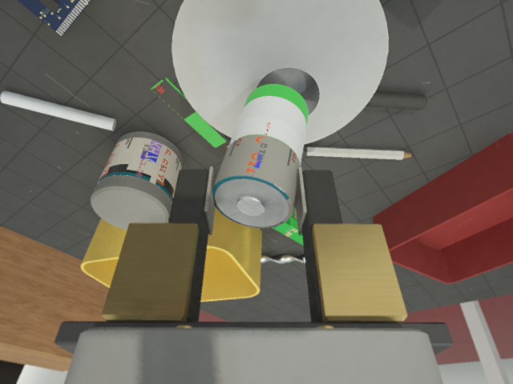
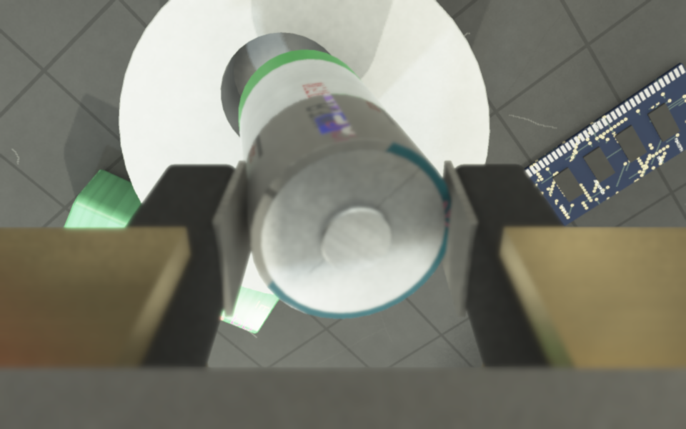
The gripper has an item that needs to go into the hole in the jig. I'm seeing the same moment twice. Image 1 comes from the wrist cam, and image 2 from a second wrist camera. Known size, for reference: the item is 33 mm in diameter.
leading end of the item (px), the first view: (276, 112)
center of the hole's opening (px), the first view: (287, 97)
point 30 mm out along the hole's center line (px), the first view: (287, 133)
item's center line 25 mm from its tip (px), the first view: (267, 144)
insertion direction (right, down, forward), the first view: [0.05, -0.77, 0.64]
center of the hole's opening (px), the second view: (284, 98)
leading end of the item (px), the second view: (304, 115)
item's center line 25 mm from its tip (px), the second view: (320, 152)
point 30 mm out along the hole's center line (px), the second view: (277, 136)
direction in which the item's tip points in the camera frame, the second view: [-0.20, -0.47, 0.86]
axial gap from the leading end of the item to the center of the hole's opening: 14 mm
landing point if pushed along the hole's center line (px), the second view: (305, 99)
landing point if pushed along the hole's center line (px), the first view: (276, 96)

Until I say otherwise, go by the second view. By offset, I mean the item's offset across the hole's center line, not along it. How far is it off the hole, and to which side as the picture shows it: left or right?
6 mm to the right

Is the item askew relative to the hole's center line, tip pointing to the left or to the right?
left

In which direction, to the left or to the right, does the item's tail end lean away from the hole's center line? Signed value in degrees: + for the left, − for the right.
-9
